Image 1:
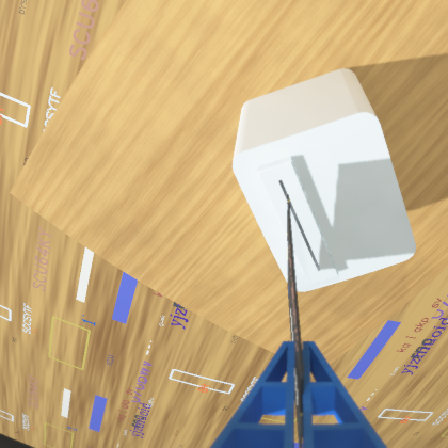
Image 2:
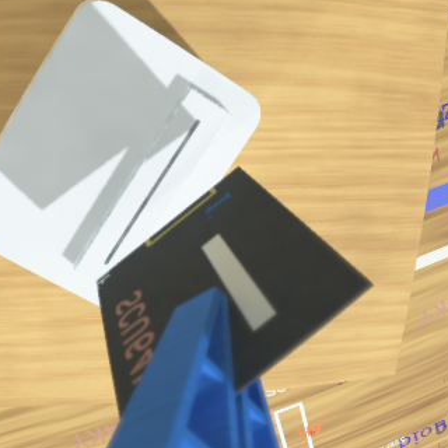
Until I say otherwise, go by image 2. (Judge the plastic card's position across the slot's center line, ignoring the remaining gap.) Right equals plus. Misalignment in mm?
1.2 mm

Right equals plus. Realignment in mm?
-1.2 mm

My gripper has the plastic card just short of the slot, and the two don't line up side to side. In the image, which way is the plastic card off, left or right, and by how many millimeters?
Right, 1.2 mm

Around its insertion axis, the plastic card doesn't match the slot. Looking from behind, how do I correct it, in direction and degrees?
Counter-clockwise by 19°

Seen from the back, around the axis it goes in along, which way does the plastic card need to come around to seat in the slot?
Counterclockwise

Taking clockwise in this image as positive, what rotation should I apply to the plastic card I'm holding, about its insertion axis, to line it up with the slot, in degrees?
-19°

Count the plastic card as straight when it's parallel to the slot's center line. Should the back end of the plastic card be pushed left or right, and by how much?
Left, 2°

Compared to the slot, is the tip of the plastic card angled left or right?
Left.

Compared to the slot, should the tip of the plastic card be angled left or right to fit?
Right.

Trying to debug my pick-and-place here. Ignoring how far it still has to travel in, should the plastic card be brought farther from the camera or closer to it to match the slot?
Closer

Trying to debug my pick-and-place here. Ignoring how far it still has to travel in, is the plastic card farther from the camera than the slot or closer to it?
Farther

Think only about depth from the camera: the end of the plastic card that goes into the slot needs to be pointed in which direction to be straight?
Toward the camera
